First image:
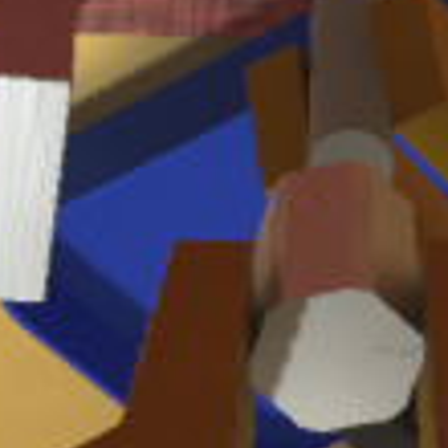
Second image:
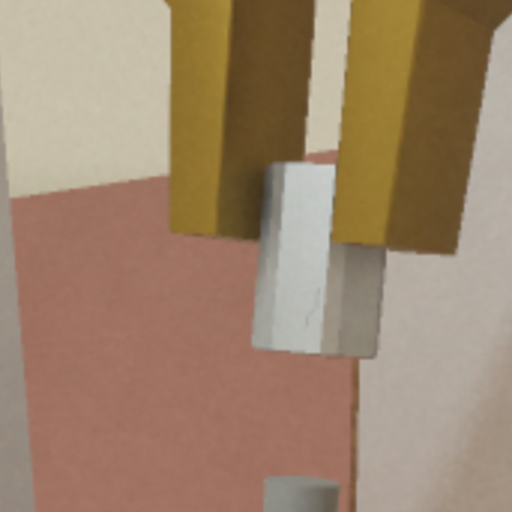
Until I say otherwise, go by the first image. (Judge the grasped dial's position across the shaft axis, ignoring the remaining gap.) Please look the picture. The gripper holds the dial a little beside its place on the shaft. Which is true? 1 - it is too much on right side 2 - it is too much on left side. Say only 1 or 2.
2
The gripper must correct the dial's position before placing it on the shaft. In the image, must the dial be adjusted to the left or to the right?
To the right
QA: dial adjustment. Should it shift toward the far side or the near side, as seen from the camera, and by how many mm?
Far side, 2 mm
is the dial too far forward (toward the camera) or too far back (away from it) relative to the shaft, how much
too far forward, 2 mm
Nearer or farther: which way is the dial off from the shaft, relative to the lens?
Nearer
